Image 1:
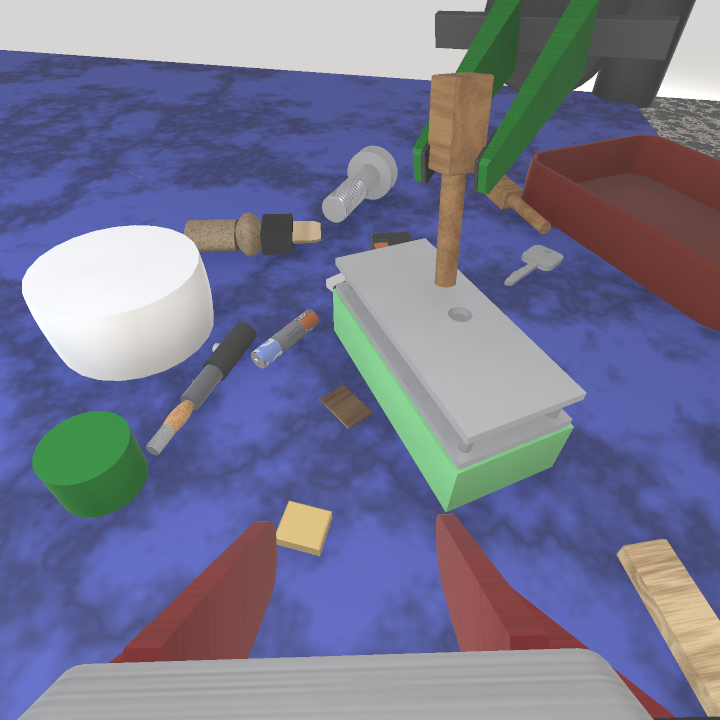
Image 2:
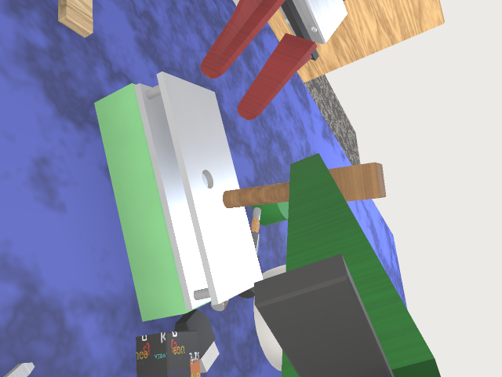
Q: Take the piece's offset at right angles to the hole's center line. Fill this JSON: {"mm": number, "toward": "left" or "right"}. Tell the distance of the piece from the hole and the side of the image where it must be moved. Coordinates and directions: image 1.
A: {"mm": 9.0, "toward": "right"}
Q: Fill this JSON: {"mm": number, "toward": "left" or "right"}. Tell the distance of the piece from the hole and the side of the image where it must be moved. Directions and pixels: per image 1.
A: {"mm": 9.0, "toward": "right"}
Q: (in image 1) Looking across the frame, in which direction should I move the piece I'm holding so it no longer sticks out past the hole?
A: To the right.
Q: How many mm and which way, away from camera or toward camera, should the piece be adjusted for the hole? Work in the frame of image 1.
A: 10.2 mm toward the camera.
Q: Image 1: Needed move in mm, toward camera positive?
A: 10.2 mm
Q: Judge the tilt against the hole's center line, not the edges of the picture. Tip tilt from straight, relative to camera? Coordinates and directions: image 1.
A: 8° toward the camera.
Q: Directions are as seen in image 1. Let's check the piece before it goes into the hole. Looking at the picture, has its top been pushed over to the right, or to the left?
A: Left
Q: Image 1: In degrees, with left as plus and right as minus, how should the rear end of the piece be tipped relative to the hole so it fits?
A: -5°
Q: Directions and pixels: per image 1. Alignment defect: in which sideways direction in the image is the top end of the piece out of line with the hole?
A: Left
